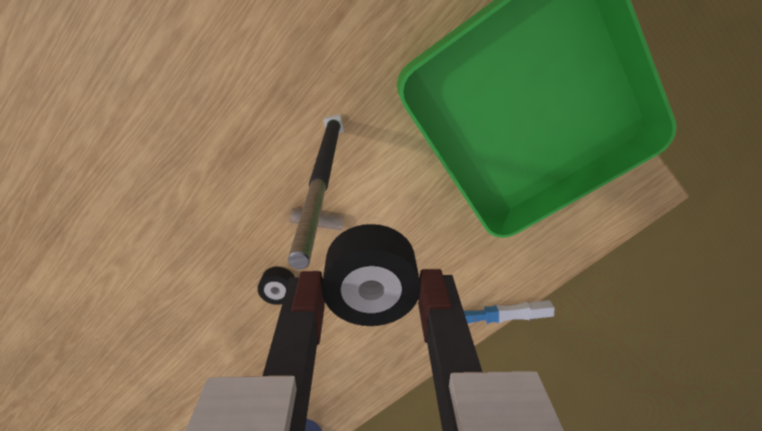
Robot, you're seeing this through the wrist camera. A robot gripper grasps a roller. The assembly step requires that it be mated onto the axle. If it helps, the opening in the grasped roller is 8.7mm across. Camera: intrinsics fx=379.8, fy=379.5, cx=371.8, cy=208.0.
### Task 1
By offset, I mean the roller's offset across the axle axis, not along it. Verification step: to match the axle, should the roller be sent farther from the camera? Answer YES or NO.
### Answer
YES

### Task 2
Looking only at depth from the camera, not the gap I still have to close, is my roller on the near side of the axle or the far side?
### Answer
It's on the near side.

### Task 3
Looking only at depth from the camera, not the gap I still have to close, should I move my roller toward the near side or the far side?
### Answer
Toward the far side.

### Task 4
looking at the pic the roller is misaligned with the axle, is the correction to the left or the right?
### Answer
to the left

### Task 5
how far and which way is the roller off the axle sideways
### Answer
26.6 mm right
